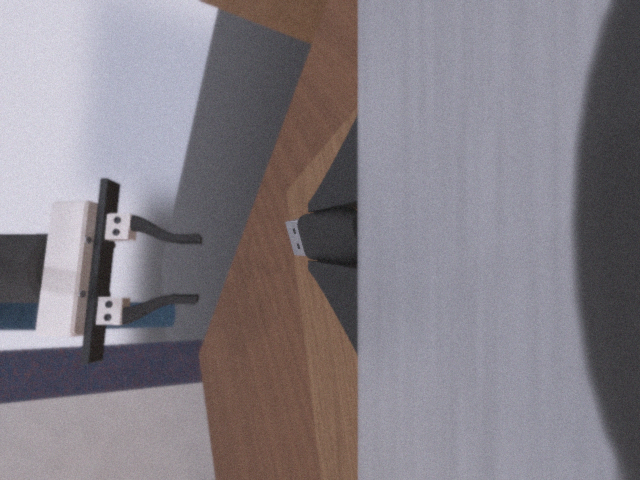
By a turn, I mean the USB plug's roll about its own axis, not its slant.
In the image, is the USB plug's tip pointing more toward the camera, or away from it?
away
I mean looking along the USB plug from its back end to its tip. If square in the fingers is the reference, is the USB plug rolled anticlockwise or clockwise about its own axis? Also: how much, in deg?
anticlockwise, 17°
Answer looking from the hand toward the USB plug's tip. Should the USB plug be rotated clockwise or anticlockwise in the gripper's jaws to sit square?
clockwise
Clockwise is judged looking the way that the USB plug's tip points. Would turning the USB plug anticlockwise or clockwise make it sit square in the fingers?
clockwise
